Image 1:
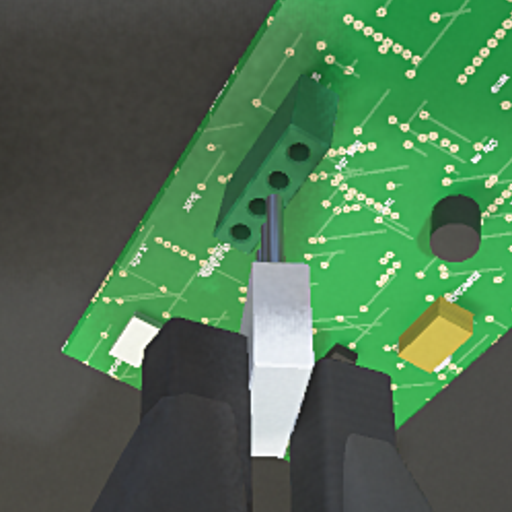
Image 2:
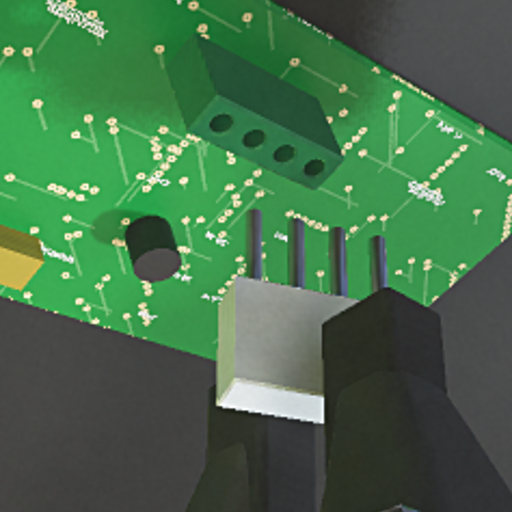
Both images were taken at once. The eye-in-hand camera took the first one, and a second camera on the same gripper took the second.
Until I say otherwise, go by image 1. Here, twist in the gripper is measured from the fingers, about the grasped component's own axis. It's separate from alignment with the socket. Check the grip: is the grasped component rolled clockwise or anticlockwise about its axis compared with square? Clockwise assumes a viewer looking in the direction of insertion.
Anticlockwise
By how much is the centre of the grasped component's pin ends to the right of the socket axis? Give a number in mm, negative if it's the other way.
+1.0
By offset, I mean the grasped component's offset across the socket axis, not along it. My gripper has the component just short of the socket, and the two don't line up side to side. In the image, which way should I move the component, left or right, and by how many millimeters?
Left, 1.0 mm
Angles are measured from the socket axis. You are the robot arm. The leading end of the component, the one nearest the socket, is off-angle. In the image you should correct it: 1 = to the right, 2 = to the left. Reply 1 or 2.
1
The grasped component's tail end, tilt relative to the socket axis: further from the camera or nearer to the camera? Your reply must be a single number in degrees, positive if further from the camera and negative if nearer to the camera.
+12
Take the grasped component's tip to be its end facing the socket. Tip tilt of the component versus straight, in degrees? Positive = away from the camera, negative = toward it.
-12°
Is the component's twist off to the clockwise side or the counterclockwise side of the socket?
counterclockwise
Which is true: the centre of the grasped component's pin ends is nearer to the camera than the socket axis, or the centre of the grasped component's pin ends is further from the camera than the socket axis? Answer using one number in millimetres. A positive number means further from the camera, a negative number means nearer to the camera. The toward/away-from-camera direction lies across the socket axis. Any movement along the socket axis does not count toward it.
-2.7
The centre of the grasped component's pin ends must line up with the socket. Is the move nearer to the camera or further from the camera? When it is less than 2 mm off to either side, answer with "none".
Further
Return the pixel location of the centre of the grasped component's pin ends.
(266, 240)
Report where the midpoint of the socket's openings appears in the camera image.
(268, 195)
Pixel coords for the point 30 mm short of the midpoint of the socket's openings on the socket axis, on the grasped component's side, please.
(231, 358)
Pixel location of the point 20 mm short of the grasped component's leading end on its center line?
(270, 384)
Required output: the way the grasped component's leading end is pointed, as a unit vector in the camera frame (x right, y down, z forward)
[0.01, -0.89, 0.46]
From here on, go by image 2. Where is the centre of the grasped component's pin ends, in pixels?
(316, 227)
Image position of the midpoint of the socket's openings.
(269, 148)
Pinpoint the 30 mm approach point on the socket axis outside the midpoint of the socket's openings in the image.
(346, 339)
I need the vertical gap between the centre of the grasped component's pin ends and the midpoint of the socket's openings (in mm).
12.2 mm
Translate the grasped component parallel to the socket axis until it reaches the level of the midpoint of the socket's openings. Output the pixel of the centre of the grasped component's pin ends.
(287, 156)
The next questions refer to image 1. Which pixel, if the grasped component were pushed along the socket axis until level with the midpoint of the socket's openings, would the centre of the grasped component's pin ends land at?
(279, 180)
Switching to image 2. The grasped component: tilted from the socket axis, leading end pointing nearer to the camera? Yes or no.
Yes
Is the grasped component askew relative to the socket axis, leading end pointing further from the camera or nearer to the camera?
Nearer
